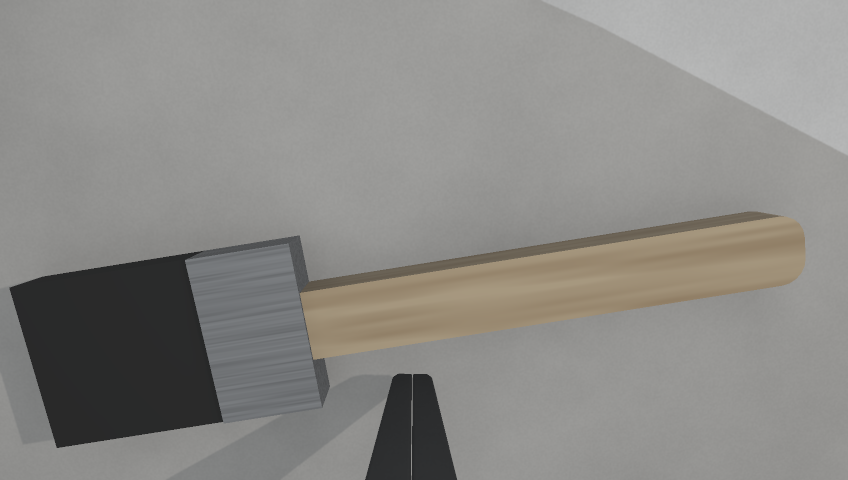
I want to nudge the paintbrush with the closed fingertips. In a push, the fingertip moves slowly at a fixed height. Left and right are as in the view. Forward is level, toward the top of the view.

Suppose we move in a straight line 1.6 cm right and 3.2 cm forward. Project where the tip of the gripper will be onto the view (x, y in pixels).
[471, 262]

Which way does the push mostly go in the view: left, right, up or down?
up

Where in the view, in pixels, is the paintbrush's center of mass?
[340, 315]

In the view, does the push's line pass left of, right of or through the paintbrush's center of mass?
Right of it

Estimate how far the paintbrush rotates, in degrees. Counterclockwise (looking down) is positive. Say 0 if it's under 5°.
12

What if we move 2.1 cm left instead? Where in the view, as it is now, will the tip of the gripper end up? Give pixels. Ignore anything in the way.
[336, 379]
